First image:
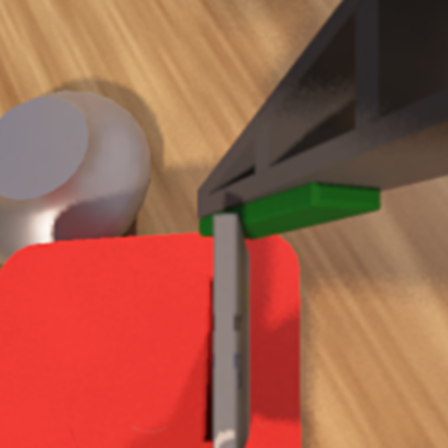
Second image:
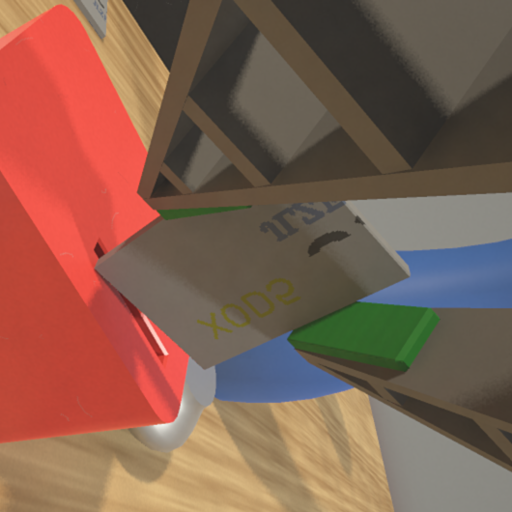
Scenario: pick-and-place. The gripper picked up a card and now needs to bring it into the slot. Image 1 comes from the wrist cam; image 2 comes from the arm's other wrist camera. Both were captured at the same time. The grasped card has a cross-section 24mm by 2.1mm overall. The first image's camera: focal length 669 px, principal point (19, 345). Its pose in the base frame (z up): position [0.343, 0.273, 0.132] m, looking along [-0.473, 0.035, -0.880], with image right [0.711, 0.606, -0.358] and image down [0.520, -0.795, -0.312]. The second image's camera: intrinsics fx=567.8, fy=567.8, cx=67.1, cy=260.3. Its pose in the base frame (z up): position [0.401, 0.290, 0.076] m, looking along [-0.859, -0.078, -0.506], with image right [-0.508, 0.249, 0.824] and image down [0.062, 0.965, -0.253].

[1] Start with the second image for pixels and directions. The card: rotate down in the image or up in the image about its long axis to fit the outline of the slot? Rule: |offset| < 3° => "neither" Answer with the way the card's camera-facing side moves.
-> neither

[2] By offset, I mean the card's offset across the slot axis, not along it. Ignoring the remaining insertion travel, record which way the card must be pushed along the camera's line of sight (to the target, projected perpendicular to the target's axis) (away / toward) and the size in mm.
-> Away, 3 mm

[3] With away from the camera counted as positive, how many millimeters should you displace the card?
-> 3 mm

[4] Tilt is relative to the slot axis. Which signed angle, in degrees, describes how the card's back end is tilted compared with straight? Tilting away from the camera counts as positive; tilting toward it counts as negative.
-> -11.7°

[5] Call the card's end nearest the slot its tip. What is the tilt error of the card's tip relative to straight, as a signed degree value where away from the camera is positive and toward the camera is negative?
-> +11.7°

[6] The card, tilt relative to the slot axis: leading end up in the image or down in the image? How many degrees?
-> down, 14.0°

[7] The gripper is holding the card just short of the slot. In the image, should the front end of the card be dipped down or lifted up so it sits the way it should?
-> up

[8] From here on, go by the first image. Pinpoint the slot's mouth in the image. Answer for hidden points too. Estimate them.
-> (216, 354)

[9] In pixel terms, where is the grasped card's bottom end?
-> (241, 345)

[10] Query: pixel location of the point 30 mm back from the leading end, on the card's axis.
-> (226, 345)

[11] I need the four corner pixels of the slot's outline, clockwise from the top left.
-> (209, 275), (228, 274), (224, 440), (204, 439)

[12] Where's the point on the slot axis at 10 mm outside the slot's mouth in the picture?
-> (209, 331)

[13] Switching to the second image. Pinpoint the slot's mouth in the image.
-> (133, 306)

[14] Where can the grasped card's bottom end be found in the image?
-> (151, 316)

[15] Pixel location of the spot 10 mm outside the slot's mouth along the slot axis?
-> (192, 291)

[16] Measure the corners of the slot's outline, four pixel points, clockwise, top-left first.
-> (99, 240), (167, 354), (164, 365), (95, 250)

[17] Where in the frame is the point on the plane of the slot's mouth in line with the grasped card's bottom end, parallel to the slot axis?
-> (129, 321)

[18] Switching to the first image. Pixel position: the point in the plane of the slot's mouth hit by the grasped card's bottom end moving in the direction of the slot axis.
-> (243, 353)

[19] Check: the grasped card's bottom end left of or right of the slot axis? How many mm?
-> right, 4 mm

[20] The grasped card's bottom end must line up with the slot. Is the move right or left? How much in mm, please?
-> left, 4 mm
